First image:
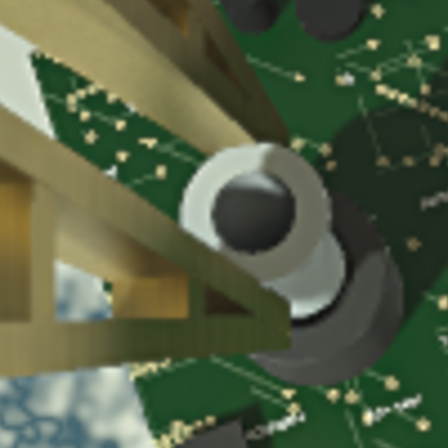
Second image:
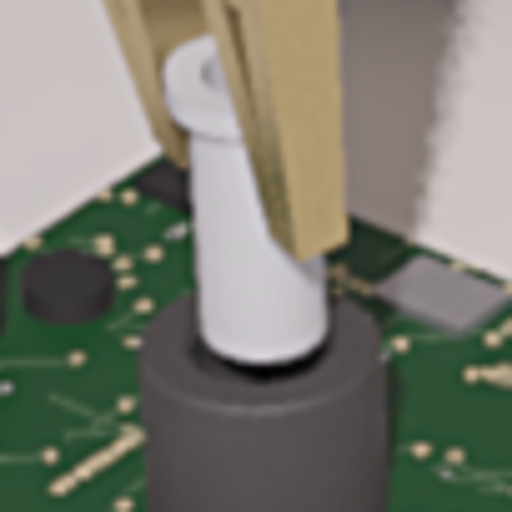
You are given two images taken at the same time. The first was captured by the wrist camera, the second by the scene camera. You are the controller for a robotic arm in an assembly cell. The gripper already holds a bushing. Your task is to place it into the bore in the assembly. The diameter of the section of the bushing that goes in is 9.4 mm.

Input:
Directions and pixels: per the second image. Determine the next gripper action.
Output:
It's lined up and straight, so slide it straight in.
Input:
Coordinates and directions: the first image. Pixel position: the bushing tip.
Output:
x=297, y=269
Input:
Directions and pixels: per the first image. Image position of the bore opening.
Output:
x=294, y=272
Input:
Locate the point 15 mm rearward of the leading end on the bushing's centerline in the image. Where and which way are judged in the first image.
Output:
x=269, y=232
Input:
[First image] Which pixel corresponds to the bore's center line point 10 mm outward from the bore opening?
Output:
x=276, y=249
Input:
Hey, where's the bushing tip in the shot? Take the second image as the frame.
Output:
x=264, y=325
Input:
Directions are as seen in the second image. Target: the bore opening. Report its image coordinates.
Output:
x=259, y=342
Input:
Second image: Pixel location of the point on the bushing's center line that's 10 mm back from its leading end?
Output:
x=257, y=213
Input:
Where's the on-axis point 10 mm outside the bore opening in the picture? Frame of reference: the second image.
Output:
x=252, y=230
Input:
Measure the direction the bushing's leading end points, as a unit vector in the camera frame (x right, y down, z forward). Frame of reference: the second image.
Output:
[-0.03, 0.78, 0.63]
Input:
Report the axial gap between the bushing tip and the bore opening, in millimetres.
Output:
1
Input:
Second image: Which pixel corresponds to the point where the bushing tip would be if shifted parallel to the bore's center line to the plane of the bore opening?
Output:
x=265, y=340
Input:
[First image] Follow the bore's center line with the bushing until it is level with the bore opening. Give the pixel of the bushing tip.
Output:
x=299, y=272
